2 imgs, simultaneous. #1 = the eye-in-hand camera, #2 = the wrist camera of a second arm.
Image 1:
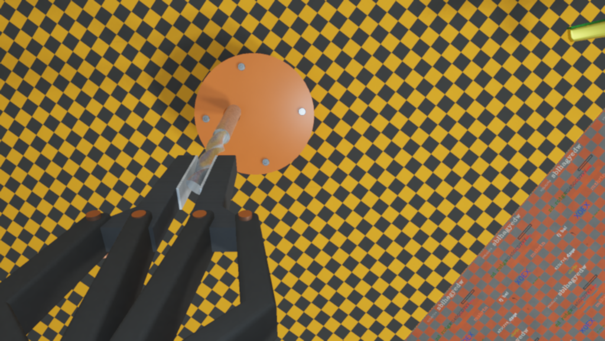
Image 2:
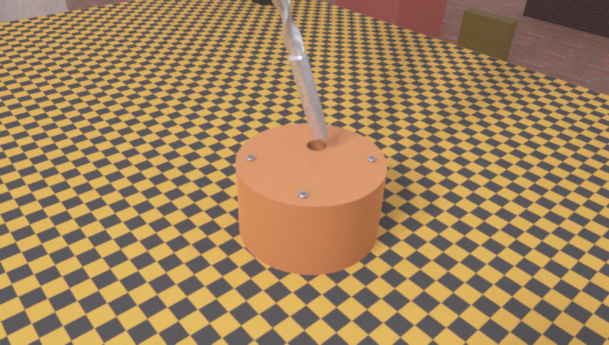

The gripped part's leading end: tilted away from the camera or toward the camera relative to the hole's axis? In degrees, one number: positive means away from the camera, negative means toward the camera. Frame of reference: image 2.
-1
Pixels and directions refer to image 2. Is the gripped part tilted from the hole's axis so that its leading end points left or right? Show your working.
Leading end at (320, 136)
50 mm back along its center line: (295, 48)
If it were straight, that would be at (326, 45)
The difference has a component of 30.8 px left
At about 2.09 px/mm, that's 30.8 / 2.09 = 14.7 mm
Its back end leans asin(14.7 / 50) = 17° that way, so its leading end points right
=> Right
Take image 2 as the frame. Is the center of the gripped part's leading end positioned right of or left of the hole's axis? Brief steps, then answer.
Leading end at (320, 136), hole at (316, 145)
Gap along the axis ≈ 7.7 mm
Pushed straight in, it lands at (320, 149)
Its miss has a component of 3.8 px right
Scale that way ≈ 1.83 px/mm
Offset = 3.8 / 1.83 = 2.1 mm
=> Right
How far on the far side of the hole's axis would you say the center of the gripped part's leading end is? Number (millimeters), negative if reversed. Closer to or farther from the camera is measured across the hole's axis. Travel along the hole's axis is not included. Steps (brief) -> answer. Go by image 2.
Leading end at (320, 136), hole at (316, 145)
Gap along the axis ≈ 7.7 mm
Pushed straight in, it lands at (320, 149)
Its miss has a component of 3.4 px toward the camera
Scale that way ≈ 0.95 px/mm
Offset = 3.4 / 0.95 = 3.6 mm
=> -3.6
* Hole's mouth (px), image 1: (231, 115)
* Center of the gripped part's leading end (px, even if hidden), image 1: (234, 111)
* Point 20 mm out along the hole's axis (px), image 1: (225, 115)
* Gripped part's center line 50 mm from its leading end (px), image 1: (219, 139)
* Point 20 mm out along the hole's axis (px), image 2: (318, 113)
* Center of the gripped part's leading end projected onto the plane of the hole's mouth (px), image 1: (236, 111)
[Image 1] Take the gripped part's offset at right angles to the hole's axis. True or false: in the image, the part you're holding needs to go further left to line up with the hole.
True
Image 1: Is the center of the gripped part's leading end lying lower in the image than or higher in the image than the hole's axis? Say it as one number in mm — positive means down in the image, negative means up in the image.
-2.6
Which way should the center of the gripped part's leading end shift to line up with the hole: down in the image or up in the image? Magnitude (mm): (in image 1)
Down, 2.6 mm
